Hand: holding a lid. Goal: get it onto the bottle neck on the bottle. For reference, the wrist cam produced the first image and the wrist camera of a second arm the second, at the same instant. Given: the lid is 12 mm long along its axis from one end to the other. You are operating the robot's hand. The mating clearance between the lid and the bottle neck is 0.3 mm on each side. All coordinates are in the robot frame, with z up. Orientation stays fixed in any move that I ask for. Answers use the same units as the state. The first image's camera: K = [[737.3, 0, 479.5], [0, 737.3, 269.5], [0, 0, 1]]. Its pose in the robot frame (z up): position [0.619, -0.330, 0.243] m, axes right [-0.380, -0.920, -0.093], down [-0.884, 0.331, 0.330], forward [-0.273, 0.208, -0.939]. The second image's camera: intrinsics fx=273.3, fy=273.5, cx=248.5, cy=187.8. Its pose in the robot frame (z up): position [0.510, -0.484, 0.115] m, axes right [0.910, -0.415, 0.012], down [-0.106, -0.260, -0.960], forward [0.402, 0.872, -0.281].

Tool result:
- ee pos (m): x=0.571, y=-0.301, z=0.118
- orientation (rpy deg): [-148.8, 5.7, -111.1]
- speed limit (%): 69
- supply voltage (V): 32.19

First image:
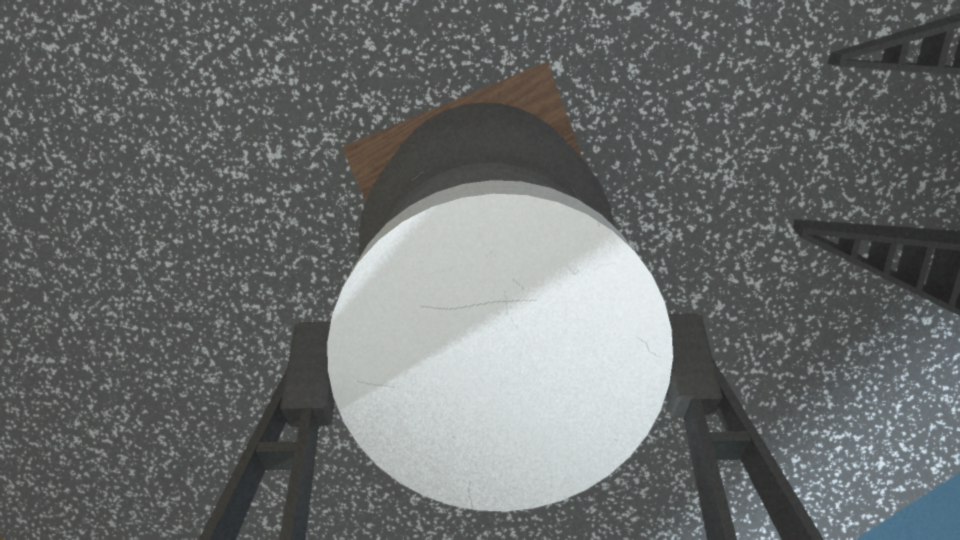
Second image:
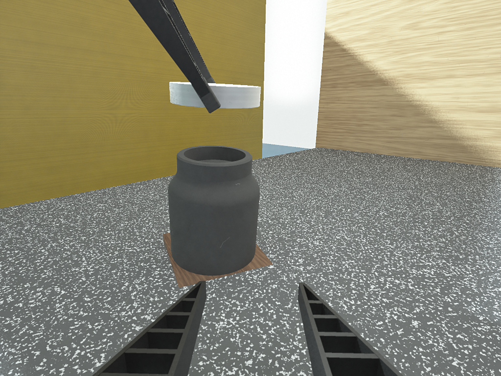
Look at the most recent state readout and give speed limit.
69%
